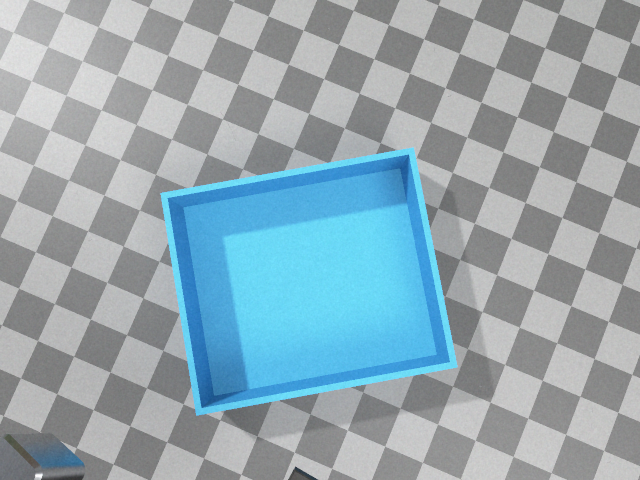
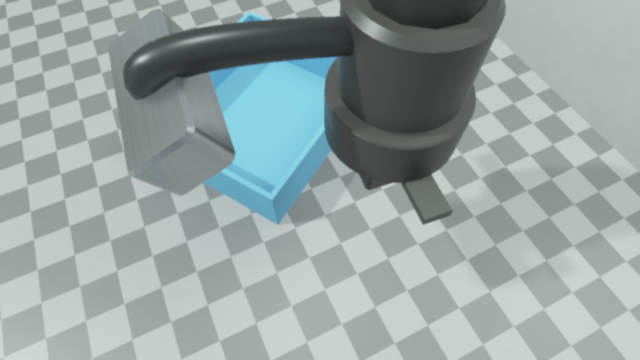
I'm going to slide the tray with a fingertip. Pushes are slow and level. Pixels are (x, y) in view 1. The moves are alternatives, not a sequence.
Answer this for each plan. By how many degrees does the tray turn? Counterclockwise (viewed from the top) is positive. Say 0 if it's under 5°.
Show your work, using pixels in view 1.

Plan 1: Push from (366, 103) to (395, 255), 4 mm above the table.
Center of mass: (308, 279)
Looking along the push, its line passes 64 mm left of the center of mass.
Pushing on the left turns it clockwise.
Answer: -32

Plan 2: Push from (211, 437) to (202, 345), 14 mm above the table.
Center of mass: (308, 279)
Looking along the push, its line passes 76 mm left of the center of mass.
Pushing on the left turns it clockwise.
Answer: -21
